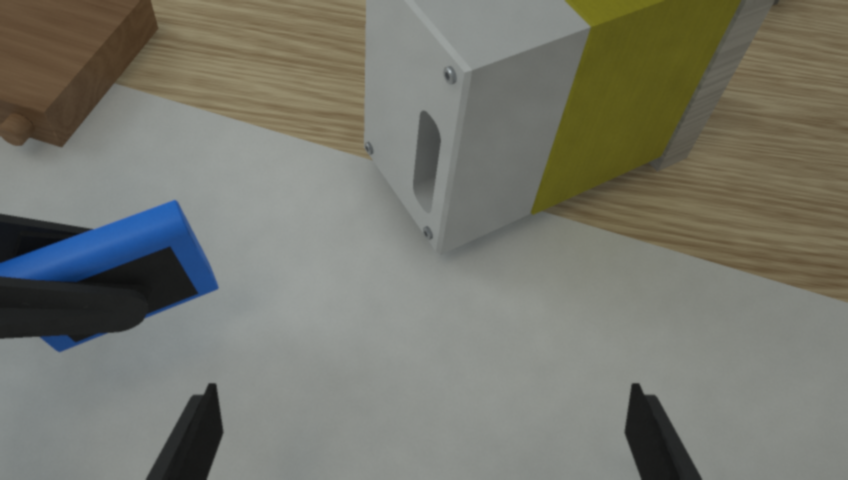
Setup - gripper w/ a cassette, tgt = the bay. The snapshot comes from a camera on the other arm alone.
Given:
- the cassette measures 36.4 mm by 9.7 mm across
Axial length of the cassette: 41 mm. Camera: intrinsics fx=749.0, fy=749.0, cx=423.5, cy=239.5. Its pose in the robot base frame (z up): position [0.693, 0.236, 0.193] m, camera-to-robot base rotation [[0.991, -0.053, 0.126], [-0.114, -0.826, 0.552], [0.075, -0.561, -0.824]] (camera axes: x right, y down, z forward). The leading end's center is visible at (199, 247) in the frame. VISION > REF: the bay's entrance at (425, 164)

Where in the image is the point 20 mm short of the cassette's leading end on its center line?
(117, 278)
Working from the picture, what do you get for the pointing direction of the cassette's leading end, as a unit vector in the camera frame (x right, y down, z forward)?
[0.90, -0.37, 0.22]
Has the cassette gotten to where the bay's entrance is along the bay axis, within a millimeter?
no
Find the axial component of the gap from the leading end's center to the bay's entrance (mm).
63.0 mm
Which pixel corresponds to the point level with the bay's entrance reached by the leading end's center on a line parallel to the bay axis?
(422, 157)
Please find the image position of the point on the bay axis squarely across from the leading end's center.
(203, 255)
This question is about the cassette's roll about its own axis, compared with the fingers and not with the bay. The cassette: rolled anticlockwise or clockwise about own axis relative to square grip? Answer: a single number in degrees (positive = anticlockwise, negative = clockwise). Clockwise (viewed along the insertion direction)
-12
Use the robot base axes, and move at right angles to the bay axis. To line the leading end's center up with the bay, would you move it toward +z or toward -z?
-z
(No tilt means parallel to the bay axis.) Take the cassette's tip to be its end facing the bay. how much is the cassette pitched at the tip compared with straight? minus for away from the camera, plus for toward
+7°
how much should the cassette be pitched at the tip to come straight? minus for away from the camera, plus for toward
-7°
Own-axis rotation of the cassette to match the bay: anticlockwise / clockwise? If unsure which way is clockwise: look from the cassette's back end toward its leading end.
anticlockwise
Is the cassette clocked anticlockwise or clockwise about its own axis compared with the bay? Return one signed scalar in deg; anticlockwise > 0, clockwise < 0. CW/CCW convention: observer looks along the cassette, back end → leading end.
-5
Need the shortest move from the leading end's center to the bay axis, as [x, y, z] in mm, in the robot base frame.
[0.8, -1.8, -0.8]
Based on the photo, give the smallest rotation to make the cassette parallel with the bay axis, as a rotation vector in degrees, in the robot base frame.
[-2, 5, 5]
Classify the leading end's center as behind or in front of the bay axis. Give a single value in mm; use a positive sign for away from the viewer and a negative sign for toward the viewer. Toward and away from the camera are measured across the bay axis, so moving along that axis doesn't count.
0.4
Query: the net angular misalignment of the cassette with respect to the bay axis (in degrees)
7 degrees
